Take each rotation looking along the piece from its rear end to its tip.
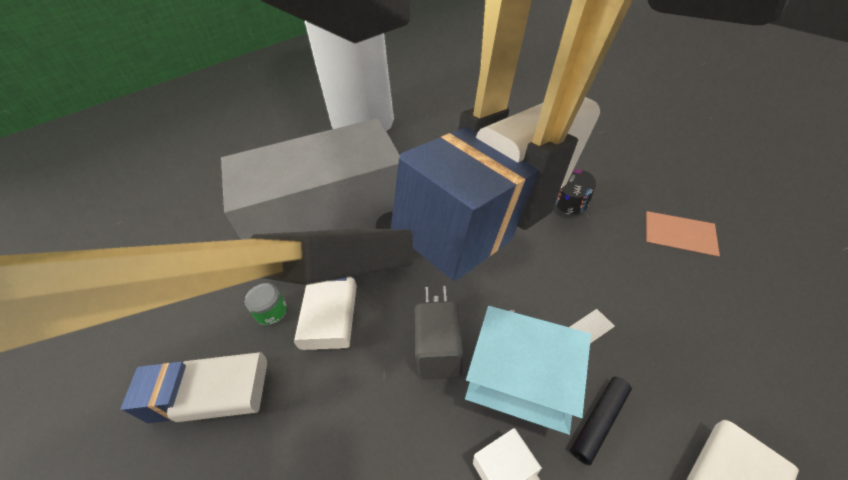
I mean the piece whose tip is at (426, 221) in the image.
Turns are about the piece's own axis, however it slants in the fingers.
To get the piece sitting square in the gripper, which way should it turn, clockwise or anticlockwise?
Clockwise
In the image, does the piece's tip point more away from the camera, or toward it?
Toward
